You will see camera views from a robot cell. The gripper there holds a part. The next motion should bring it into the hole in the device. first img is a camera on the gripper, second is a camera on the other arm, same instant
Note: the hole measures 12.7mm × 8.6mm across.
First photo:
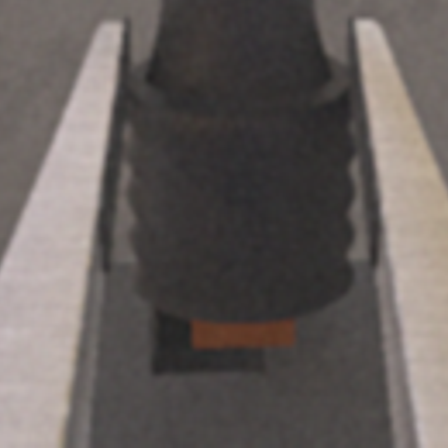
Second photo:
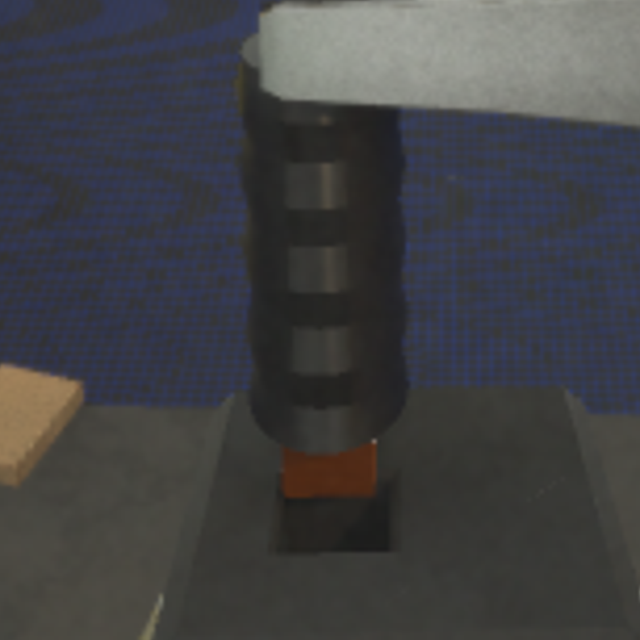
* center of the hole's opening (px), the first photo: [209, 335]
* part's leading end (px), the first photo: [243, 320]
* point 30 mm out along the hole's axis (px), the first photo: [204, 129]
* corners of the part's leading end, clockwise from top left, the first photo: [197, 295], [289, 294], [291, 346], [195, 347]
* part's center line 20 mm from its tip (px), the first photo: [240, 184]
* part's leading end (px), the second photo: [332, 465]
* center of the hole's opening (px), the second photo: [336, 508]
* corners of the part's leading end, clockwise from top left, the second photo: [294, 438], [374, 436], [373, 495], [286, 497]
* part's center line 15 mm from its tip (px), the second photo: [327, 289]
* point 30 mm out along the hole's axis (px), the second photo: [327, 138]
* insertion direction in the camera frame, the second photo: [0.01, 0.97, 0.24]
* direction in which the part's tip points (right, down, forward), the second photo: [0.01, 0.97, 0.25]
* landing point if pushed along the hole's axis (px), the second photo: [332, 486]
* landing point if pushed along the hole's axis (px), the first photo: [243, 331]

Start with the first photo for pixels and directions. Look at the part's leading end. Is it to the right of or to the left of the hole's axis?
right

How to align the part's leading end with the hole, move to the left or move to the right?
left

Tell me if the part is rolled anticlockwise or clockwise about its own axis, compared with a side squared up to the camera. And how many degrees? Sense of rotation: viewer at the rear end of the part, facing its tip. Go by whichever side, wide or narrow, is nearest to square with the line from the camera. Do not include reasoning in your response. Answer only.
0.6 degrees clockwise

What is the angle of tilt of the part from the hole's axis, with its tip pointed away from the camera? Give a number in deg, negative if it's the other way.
-0.3

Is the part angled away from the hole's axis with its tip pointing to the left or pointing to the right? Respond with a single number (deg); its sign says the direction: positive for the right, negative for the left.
0.3

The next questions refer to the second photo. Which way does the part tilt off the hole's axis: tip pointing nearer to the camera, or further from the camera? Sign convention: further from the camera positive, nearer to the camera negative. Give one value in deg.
0.3

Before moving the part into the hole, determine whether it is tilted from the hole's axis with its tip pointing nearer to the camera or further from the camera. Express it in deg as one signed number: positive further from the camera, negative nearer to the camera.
0.3
